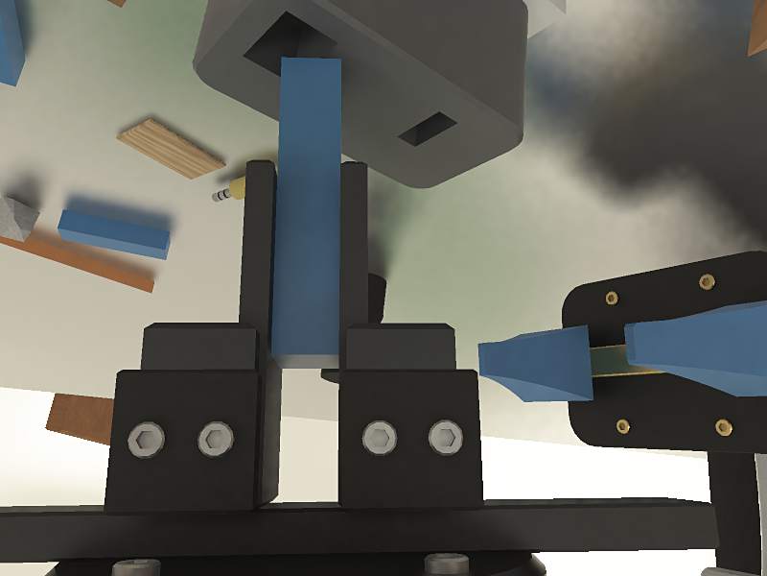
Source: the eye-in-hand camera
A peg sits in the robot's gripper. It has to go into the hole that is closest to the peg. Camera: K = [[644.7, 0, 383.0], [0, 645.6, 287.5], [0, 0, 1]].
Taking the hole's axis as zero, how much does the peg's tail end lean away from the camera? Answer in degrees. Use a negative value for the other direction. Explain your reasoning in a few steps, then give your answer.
Leading end at [313, 83]
30 mm back along its center line: [310, 253]
If it were straight, that would be at [284, 245]
The difference has a component of 4.2 px away from the camera
At about 2.45 px/mm, that's 4.2 / 2.45 = 1.7 mm
Its tail end leans asin(1.7 / 30) = 3° that way, so its leading end points towards the camera
=> 3

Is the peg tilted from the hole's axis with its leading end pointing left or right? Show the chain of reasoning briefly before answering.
Leading end at [313, 83]
30 mm back along its center line: [310, 253]
If it were straight, that would be at [284, 245]
The difference has a component of 26.4 px right
At about 6.52 px/mm, that's 26.4 / 6.52 = 4.0 mm
Its tail end leans asin(4.0 / 30) = 8° that way, so its leading end points left
=> left

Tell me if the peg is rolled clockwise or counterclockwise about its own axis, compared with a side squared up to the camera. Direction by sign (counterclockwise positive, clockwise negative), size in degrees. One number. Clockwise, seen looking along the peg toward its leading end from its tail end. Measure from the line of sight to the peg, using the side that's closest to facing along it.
3

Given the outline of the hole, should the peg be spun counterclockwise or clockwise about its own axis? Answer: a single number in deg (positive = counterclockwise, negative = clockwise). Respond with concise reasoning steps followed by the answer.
Across its leading end, its midline runs from [285, 82] to [341, 84]
Matched to the hole, that would run from [289, 73] to [336, 92]
So it's rolled about 35° counterclockwise
=> -35

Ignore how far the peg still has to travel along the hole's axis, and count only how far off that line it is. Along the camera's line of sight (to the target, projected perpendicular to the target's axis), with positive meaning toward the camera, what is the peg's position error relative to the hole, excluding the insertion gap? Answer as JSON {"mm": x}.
{"mm": -3.3}

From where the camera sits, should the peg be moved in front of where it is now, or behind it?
in front

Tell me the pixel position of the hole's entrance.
[289, 49]

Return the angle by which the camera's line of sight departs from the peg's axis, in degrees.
58°

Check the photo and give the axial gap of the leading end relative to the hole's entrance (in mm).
2.9 mm

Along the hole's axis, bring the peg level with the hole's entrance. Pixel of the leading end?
[315, 69]
